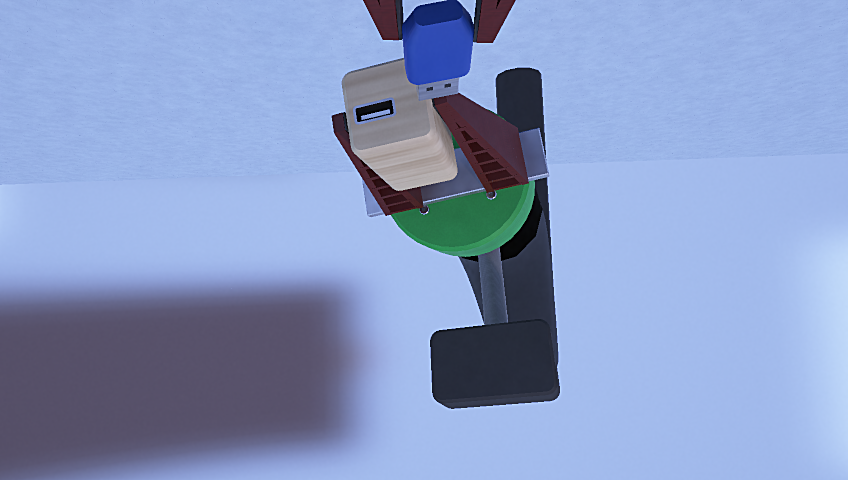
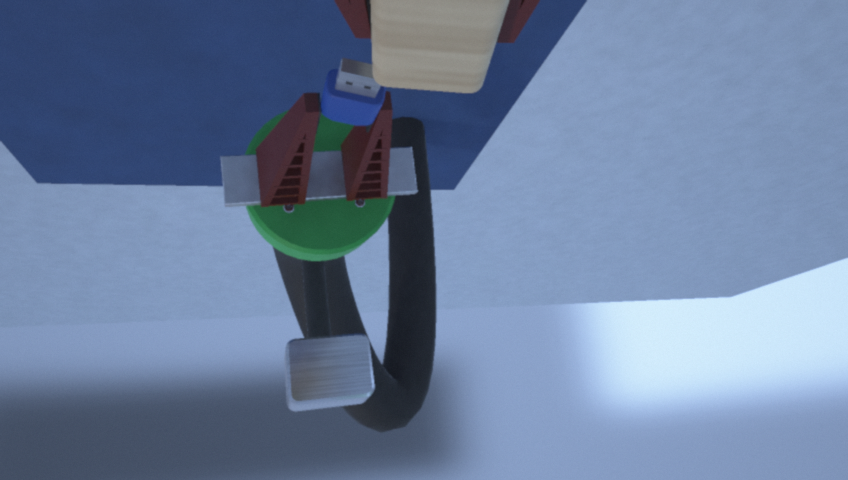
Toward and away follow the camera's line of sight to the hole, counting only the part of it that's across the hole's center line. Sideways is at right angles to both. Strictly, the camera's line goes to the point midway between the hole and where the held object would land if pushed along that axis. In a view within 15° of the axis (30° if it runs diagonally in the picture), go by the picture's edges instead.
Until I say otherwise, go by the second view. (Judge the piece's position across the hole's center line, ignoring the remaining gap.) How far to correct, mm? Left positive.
-22 mm
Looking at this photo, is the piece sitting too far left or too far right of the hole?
It's sitting too far left.
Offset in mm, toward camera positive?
2 mm
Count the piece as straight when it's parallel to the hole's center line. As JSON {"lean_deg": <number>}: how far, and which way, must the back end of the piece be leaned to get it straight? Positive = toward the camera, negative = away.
{"lean_deg": 7}
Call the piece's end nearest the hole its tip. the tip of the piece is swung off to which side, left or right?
right
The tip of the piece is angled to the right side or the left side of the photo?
It is angled to the right side.
